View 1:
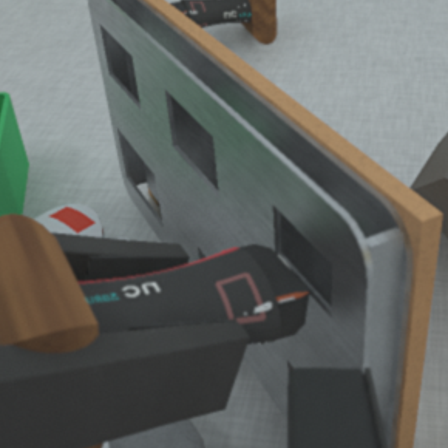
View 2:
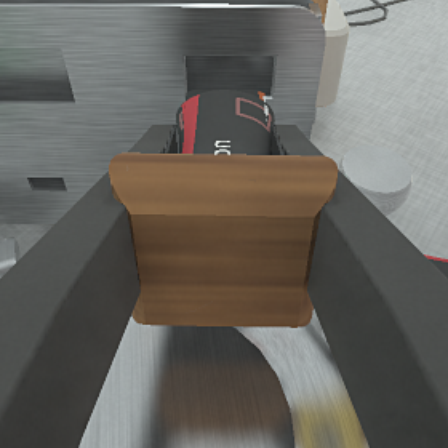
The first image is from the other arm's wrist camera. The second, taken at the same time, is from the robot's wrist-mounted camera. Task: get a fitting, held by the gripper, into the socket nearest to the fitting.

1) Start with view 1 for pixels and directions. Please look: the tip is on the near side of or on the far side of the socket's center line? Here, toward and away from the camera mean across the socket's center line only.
far side
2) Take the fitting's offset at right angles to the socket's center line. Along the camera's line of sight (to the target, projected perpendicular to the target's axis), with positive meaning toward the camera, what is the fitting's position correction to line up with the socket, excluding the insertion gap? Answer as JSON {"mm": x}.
{"mm": 6}
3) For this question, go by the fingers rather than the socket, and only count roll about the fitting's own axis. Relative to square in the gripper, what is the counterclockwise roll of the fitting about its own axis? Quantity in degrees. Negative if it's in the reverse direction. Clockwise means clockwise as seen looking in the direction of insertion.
-1
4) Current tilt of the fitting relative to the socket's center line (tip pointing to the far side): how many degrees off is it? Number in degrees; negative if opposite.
5
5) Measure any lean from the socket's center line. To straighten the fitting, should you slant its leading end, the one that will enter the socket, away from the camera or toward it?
toward
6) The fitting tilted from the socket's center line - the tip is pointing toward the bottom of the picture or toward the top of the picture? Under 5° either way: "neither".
down
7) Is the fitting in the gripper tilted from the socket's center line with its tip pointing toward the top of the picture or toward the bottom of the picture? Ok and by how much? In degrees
down, 6°
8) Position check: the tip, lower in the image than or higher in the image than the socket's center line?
lower
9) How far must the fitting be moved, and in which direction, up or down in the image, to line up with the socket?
5 mm up
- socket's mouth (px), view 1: (301, 259)
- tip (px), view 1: (287, 284)
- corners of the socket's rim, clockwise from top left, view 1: (274, 208), (330, 265), (329, 314), (276, 254)
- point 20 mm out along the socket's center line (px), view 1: (229, 285)
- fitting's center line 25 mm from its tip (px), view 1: (198, 306)
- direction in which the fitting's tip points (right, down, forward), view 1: [0.87, -0.20, 0.45]
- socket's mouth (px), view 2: (229, 78)
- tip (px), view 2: (225, 103)
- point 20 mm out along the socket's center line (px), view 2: (229, 116)
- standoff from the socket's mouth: 3 mm
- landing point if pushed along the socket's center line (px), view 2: (225, 97)
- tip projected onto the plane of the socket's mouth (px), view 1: (299, 280)
